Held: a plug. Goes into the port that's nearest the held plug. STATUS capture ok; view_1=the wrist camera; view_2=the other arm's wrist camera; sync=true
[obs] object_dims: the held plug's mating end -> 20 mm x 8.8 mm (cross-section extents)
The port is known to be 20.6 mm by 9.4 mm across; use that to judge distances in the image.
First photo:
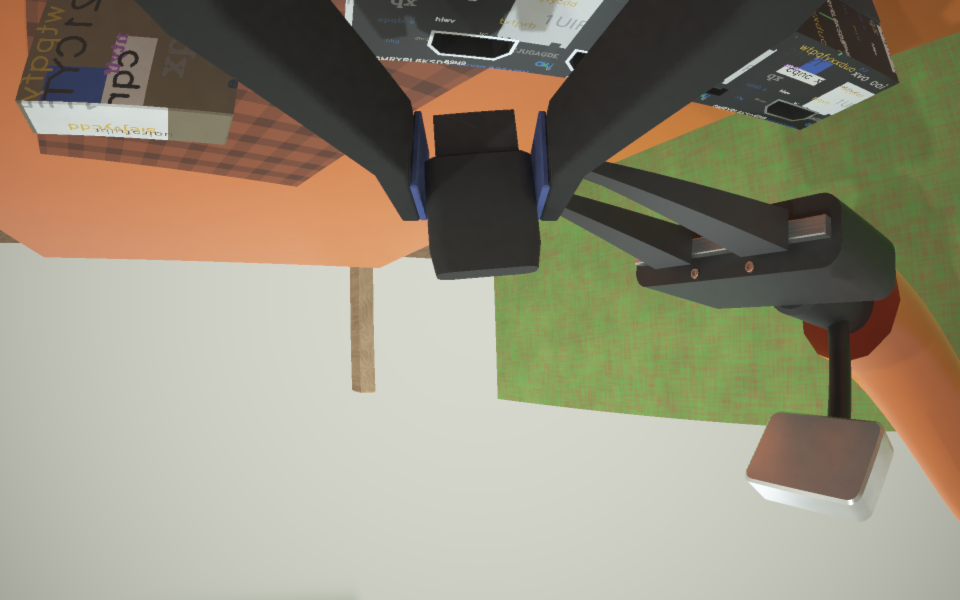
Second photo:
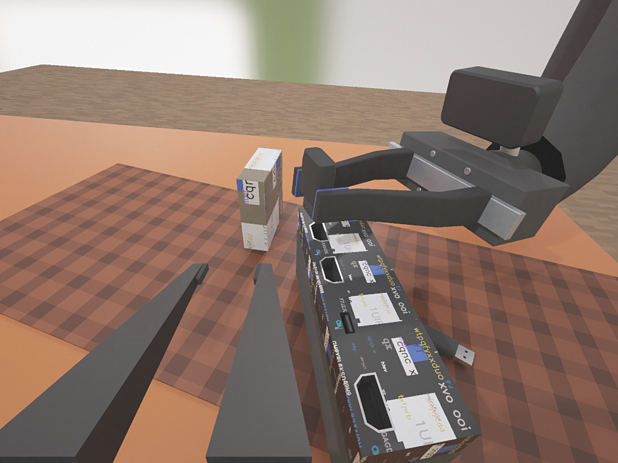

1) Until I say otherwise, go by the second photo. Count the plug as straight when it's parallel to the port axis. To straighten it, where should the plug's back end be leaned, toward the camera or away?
It should be leaned away from the camera.
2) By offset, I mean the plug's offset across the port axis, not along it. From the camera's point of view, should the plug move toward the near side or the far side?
Toward the far side.
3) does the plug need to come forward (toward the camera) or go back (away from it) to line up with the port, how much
back, 2.8 mm
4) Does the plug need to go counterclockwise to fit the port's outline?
No
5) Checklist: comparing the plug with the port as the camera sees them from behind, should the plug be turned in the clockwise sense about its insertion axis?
Yes
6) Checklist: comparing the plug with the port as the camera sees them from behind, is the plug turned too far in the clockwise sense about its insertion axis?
No
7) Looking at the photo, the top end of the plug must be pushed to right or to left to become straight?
left
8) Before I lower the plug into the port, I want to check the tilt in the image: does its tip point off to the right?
No
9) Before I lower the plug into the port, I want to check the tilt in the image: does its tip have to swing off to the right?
Yes
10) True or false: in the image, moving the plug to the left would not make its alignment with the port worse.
False
